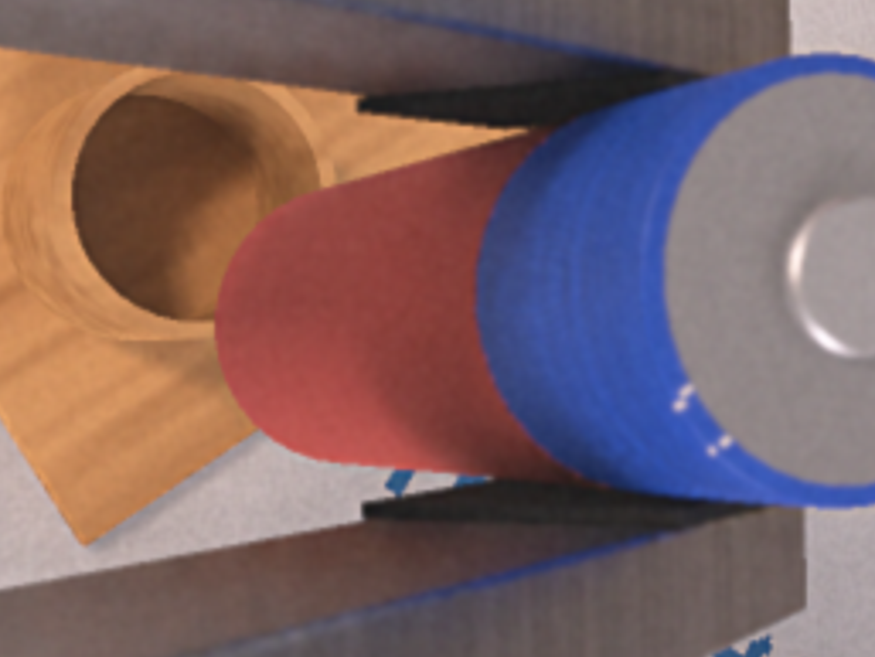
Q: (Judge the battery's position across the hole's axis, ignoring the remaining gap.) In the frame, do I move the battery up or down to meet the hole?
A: up
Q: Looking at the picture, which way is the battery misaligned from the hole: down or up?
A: Down
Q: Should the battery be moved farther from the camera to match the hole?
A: No
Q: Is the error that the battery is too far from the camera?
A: Yes
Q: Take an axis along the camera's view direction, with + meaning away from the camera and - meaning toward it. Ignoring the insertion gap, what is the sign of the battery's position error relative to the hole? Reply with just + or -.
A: +
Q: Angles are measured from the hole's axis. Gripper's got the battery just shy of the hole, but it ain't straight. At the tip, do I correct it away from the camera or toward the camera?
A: Toward
